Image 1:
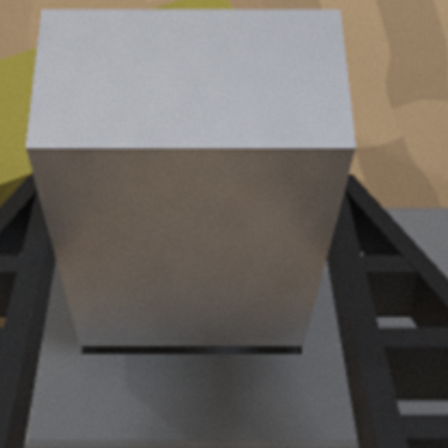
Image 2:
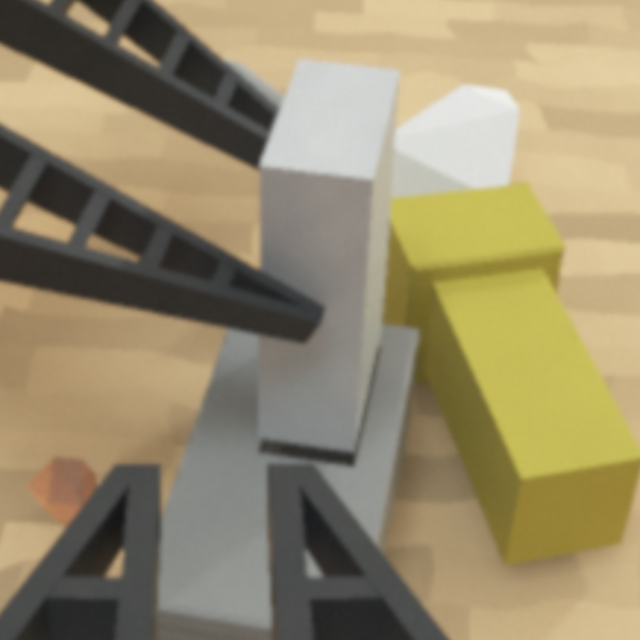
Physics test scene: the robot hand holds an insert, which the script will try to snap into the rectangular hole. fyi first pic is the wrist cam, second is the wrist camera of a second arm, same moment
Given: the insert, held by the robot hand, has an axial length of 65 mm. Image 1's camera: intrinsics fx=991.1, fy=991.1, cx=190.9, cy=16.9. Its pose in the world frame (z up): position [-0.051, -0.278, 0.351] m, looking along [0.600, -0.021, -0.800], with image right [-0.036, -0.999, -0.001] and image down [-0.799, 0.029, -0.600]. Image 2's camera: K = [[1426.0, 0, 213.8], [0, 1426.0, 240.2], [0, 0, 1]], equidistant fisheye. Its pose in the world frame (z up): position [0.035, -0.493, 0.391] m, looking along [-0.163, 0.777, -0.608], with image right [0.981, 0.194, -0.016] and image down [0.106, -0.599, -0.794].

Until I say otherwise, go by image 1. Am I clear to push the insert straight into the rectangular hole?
Yes. It's lined up and straight, so guide it straight in.
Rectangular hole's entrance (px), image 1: (191, 297)
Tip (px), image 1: (191, 288)
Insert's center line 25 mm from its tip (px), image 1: (191, 223)
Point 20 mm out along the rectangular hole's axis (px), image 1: (191, 248)
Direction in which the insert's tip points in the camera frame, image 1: [0.00, 0.60, 0.80]
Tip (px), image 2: (322, 383)
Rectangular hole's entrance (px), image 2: (321, 397)
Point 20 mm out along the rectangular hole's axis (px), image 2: (325, 324)
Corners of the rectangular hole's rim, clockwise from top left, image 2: (292, 333), (381, 346), (354, 467), (257, 452)
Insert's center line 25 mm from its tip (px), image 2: (326, 288)
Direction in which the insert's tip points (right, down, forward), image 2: [0.01, 0.79, 0.61]
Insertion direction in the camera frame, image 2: [0.02, 0.79, 0.61]
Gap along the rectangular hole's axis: 4 mm
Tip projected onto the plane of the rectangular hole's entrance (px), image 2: (321, 397)
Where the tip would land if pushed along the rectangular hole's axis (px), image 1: (191, 297)
